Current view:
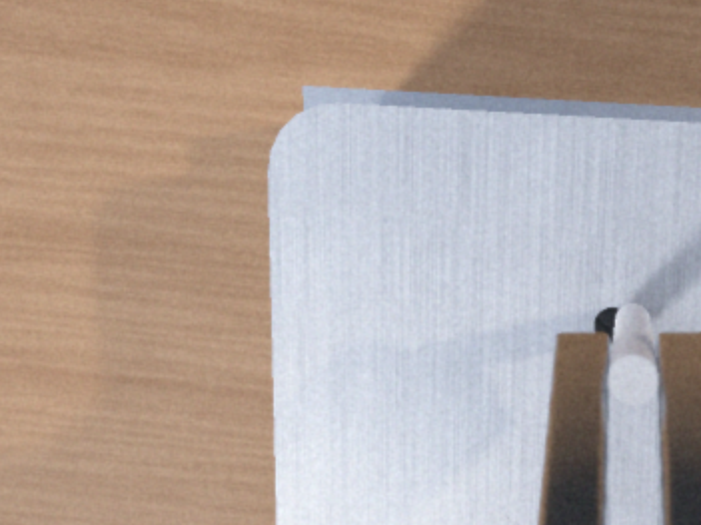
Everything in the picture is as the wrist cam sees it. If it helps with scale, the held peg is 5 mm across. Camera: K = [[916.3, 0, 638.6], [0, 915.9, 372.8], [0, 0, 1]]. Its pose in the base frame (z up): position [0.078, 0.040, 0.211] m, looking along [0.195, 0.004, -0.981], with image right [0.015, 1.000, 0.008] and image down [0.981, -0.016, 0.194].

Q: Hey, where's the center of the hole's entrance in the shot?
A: [612, 325]

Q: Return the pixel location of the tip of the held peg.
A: [632, 320]

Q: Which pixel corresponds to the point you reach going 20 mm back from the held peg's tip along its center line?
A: [632, 342]

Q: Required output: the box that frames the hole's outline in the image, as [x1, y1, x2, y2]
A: [593, 307, 631, 344]

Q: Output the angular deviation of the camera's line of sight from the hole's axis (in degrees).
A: 8

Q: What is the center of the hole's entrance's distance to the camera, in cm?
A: 13.7 cm

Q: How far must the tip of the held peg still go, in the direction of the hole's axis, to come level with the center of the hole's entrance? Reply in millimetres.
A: Hard to tell when looking along the axis: about 0 to 10 mm. A look from the side would settle it.

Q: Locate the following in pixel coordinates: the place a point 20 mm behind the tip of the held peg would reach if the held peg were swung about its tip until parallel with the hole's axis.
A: [632, 342]

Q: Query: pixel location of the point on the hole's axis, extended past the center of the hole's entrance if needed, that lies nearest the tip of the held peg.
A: [612, 328]

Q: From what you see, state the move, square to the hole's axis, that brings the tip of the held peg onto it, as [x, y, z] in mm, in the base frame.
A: [1.1, -3.0, 0.0]

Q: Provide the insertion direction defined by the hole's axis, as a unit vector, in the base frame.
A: [0.00, 0.00, -1.00]

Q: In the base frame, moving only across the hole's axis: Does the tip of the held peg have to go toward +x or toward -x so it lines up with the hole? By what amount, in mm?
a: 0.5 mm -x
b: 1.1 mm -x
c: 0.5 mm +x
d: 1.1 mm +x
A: d

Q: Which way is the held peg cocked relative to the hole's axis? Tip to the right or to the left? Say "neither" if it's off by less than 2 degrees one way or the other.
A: neither

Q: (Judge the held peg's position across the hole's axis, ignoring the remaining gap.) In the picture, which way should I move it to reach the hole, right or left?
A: left

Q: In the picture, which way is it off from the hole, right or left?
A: right

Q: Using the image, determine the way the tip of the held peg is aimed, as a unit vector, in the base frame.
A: [0.00, 0.00, -1.00]

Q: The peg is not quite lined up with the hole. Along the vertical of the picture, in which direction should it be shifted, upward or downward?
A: Downward
